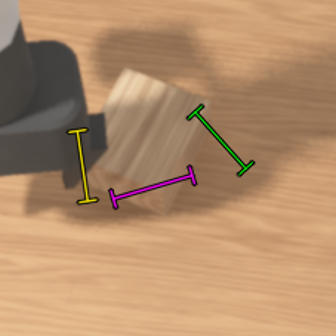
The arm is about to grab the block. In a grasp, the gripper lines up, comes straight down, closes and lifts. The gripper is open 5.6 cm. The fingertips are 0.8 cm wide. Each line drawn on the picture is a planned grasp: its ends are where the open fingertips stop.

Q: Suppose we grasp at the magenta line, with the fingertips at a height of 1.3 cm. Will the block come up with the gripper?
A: No.
